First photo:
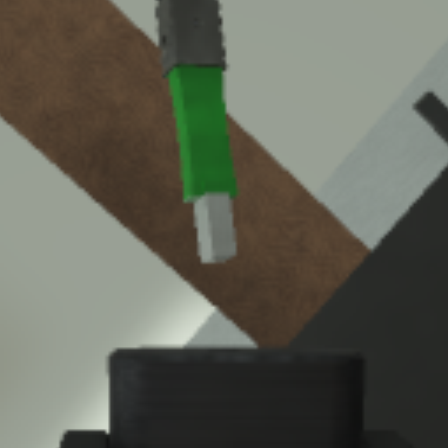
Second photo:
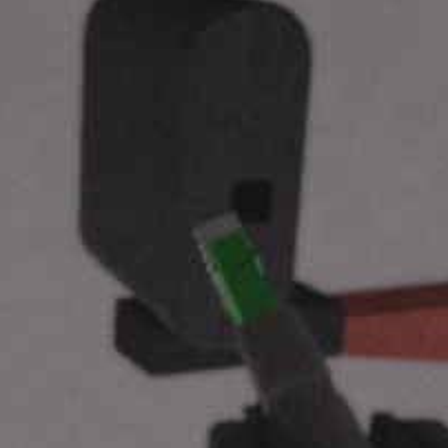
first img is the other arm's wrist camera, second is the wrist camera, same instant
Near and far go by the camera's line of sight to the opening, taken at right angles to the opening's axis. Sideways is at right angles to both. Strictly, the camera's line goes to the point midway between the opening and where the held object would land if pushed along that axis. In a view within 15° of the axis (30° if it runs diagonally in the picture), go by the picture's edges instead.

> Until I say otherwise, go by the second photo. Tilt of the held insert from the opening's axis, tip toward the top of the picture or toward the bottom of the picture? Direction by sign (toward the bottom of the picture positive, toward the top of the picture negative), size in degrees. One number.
-12

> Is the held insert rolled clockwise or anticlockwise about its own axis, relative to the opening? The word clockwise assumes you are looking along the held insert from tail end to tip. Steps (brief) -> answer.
Across its tip, its midline runs from [201, 242] to [236, 229]
Matched to the opening, that would run from [200, 236] to [237, 236]
So it's rolled about 23° anticlockwise
Answer: Anticlockwise

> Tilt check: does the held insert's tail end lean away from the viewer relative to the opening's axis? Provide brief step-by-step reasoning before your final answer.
Tip at [219, 236]
30 mm back along its center line: [283, 369]
If it were straight, that would be at [354, 322]
The difference has a component of 29.2 px toward the viewer
At about 10.81 px/mm, that's 29.2 / 10.81 = 2.7 mm
Its tail end leans asin(2.7 / 30) = 5° that way, so its tip points away from the viewer
Answer: No

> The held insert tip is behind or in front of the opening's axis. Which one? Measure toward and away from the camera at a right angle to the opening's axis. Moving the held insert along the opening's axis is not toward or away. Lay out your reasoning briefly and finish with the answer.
The second photo: tip at [219, 236], opening at [251, 202]
The first photo: tip at [218, 259], opening at [223, 351]
Let g be the gap along the axis, d the offset away from the second photo's camera, and s the offset downward in the second photo
s ≈ 4.6 mm
In the second photo it looks -1.1 mm out along the axis: 0.44 g + 0.9 d - 0.03 s = -1.1
In the first photo it looks 14.0 mm out along the axis: 1.0 g - 0.07 d + 0.03 s = 14.0
Solving: g = 13.3 mm, d = -7.6 mm
Answer: In front
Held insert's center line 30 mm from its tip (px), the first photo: [194, 65]
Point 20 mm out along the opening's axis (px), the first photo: [226, 210]
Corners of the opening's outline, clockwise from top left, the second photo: [232, 182], [273, 180], [269, 222], [229, 224]
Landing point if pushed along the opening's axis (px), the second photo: [174, 207]
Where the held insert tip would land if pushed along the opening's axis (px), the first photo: [217, 347]

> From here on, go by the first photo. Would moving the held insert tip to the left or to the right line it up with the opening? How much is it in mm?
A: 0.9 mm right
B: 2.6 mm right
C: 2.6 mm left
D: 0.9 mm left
A

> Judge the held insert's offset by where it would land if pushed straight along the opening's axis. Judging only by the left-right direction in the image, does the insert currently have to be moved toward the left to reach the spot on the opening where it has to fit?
No
